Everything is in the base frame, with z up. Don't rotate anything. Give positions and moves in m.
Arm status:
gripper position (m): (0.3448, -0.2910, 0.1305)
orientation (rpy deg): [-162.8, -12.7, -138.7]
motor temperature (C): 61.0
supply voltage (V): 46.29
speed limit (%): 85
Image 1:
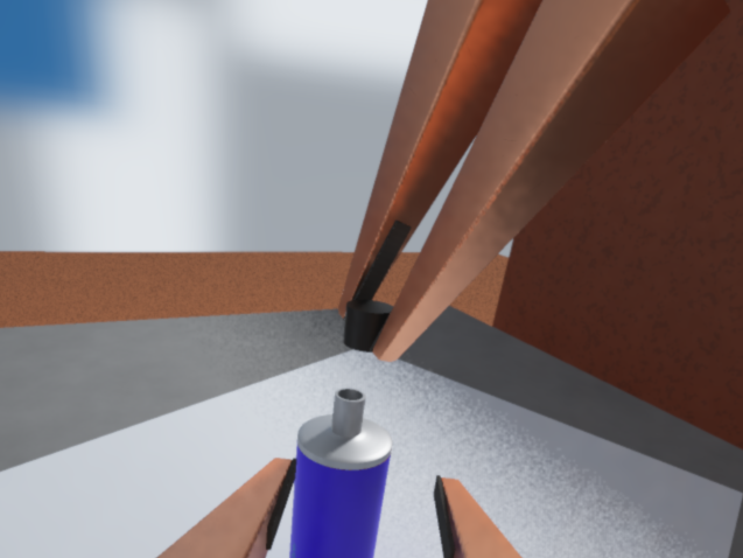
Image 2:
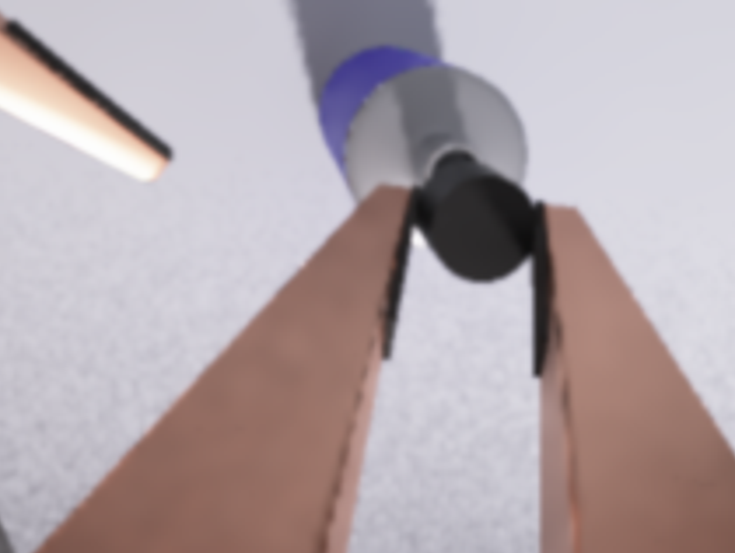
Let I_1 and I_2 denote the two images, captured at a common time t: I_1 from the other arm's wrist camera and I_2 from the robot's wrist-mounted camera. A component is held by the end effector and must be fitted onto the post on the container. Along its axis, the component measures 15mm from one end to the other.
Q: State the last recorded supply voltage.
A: 46.29 V
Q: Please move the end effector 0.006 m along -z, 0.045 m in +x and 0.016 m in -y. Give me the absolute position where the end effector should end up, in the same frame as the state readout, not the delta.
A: (0.3898, -0.3070, 0.1245)
